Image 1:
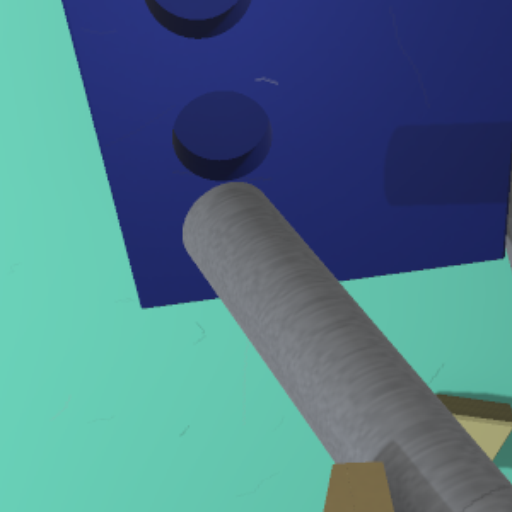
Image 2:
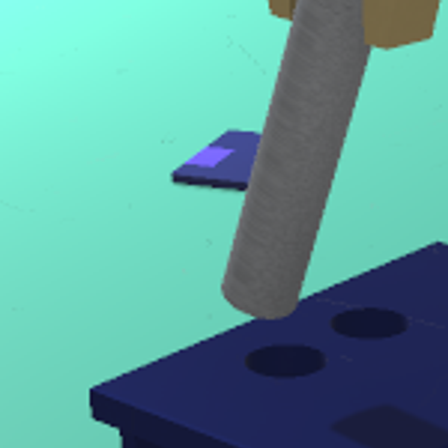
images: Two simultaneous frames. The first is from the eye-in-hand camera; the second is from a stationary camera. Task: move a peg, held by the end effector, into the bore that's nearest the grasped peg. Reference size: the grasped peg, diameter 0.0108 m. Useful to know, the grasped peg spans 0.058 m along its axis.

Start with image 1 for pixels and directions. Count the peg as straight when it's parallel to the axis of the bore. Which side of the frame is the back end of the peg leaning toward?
Right

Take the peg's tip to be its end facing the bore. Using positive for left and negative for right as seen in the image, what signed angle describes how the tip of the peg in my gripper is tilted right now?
21°

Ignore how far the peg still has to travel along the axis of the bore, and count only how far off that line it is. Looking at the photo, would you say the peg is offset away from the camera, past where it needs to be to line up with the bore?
Yes

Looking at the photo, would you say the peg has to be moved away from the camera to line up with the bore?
No

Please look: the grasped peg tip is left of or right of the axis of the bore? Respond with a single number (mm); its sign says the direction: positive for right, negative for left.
0

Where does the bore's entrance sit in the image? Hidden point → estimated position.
(222, 137)

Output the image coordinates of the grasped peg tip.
(226, 224)

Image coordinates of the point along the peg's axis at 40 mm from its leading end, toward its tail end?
(409, 460)

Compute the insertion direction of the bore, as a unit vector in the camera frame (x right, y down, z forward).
[-0.06, -0.72, 0.70]

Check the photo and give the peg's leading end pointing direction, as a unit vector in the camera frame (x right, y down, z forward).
[-0.41, -0.65, 0.65]

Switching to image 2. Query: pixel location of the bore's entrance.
(286, 360)

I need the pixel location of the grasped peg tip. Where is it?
(259, 294)

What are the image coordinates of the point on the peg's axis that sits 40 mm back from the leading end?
(326, 53)

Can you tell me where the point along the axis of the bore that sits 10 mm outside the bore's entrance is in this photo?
(285, 295)

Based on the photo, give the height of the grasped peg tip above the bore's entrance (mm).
11 mm

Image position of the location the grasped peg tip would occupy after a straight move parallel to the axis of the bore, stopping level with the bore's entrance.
(261, 369)

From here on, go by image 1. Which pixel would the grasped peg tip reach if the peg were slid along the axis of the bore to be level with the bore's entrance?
(222, 171)

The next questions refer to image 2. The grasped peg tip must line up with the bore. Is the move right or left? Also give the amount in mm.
right, 4 mm
